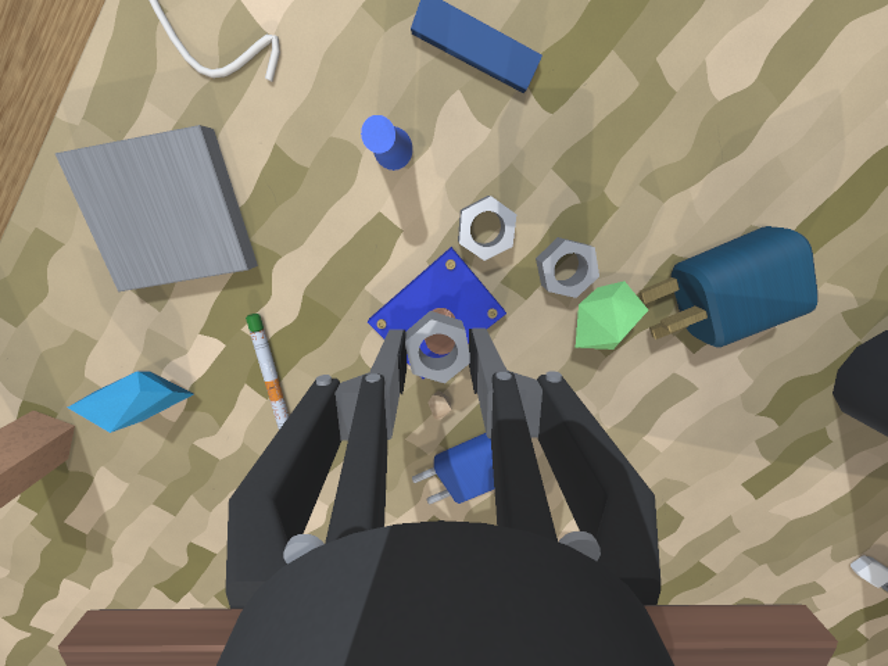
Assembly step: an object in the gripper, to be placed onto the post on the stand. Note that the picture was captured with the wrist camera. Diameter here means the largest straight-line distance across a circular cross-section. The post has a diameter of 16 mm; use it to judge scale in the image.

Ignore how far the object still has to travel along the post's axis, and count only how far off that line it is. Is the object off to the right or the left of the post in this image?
The left
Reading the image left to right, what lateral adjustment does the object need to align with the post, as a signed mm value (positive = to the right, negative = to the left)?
+2.2 mm
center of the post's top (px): (441, 339)
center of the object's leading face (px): (436, 341)
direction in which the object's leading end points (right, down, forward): [-0.03, -0.33, 0.94]
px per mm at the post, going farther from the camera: 2.0
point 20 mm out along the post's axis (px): (442, 356)
